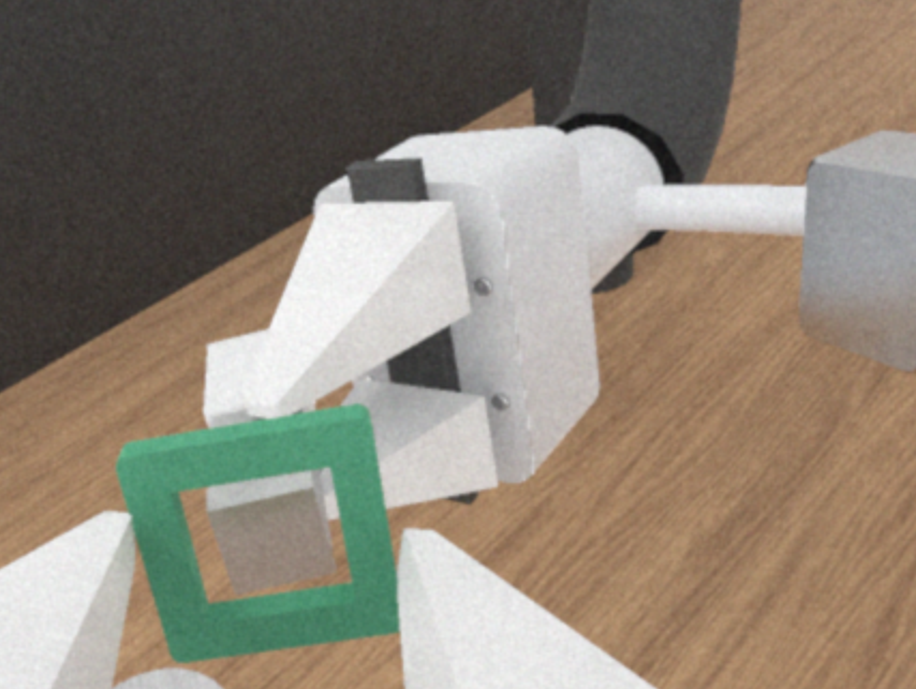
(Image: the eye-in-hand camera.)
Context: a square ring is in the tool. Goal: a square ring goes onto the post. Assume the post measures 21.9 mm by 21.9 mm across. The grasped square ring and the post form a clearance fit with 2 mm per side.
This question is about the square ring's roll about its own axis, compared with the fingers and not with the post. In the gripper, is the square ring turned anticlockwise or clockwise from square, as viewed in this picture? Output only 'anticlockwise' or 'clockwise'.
anticlockwise
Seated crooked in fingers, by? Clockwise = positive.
-14°
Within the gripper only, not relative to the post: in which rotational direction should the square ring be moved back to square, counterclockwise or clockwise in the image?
Clockwise
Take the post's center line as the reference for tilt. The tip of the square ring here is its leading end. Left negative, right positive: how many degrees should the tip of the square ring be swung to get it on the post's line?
-3°
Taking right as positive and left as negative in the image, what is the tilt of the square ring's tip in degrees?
3°
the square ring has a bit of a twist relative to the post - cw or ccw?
cw
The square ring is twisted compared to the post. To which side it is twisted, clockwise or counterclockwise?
Clockwise
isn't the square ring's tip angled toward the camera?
no
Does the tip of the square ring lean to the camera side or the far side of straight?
It leans to the far side, by 4°.
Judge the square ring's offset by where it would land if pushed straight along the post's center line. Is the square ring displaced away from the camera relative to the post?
No
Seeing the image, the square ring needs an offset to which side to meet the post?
The right
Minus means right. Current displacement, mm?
1.1 mm
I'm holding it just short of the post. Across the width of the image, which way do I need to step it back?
To the right.
